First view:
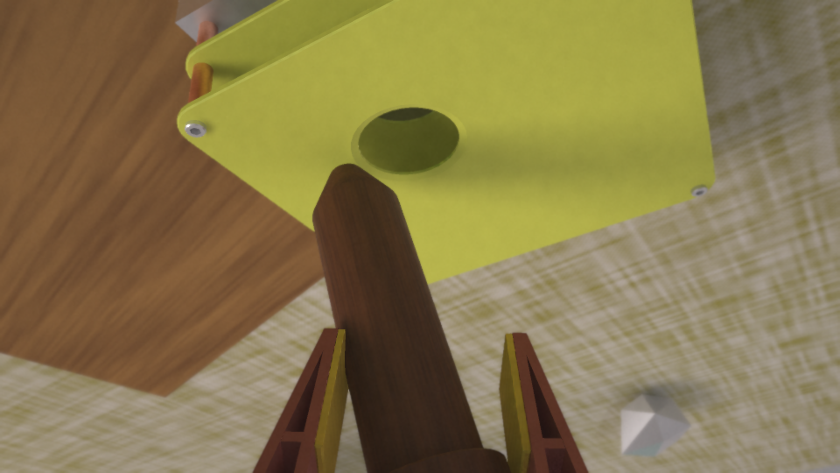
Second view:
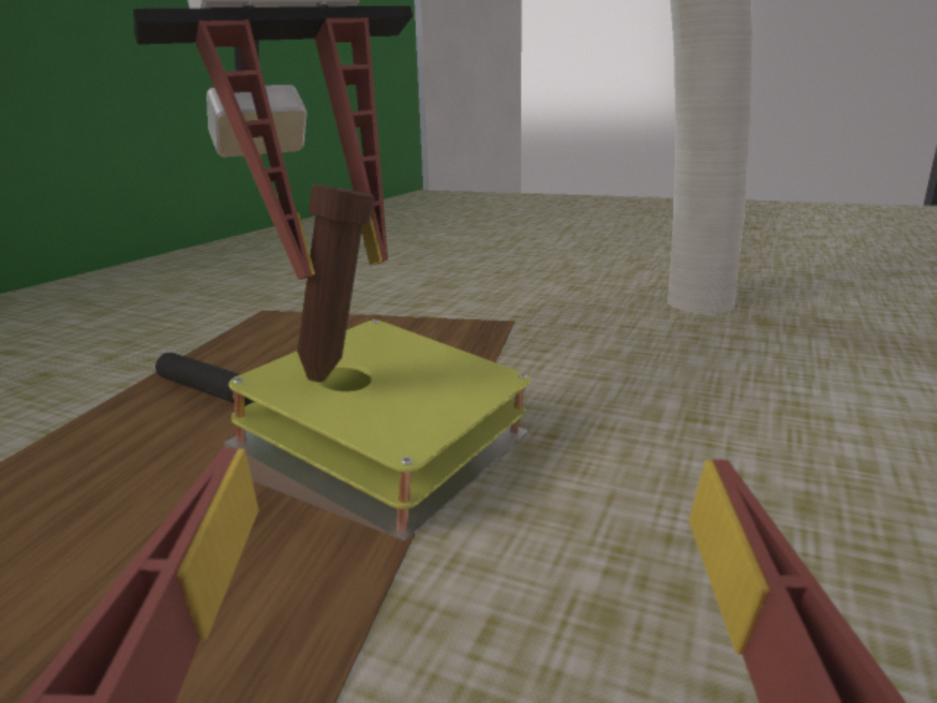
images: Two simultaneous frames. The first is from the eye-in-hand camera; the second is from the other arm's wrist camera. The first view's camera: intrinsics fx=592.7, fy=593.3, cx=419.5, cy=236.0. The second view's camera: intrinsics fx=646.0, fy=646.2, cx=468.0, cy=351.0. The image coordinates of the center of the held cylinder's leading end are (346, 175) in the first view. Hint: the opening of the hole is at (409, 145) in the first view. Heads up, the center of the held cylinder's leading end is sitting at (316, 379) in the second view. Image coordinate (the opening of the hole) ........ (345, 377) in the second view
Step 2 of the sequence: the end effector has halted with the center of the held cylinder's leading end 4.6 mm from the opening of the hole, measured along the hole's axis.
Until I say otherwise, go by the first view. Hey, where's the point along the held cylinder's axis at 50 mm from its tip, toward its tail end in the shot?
(391, 336)

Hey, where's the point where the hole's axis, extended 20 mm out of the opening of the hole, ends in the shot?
(416, 208)

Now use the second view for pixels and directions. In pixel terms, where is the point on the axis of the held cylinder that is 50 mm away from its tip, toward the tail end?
(330, 282)

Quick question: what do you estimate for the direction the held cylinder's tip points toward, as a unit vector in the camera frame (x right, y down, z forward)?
[-0.19, 0.95, 0.24]

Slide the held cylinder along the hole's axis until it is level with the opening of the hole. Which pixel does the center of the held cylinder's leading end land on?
(316, 387)

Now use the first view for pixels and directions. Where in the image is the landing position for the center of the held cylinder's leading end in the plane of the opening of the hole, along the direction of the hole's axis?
(345, 162)

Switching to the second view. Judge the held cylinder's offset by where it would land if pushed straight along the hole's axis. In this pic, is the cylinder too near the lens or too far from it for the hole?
Too near

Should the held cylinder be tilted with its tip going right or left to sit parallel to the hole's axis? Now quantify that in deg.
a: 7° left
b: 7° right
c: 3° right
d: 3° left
b

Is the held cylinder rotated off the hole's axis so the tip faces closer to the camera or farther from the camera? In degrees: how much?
Closer, 10°

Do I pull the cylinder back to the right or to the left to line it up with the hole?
right
